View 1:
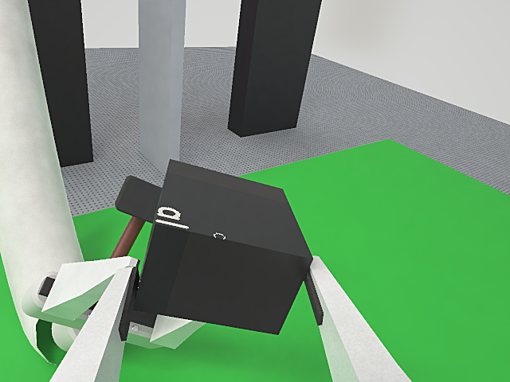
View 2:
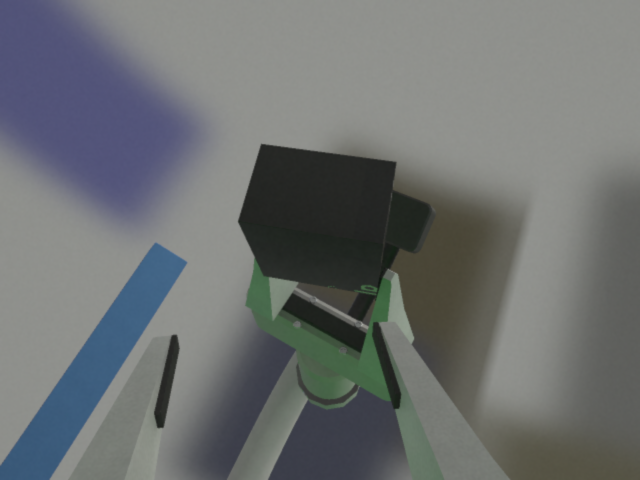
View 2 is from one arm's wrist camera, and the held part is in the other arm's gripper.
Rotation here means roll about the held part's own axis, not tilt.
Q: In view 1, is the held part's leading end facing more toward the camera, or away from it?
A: away
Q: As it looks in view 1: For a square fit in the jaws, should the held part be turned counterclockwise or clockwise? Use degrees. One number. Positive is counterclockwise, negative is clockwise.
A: 19
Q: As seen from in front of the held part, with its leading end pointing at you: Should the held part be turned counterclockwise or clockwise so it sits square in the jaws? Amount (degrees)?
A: clockwise, 19 degrees
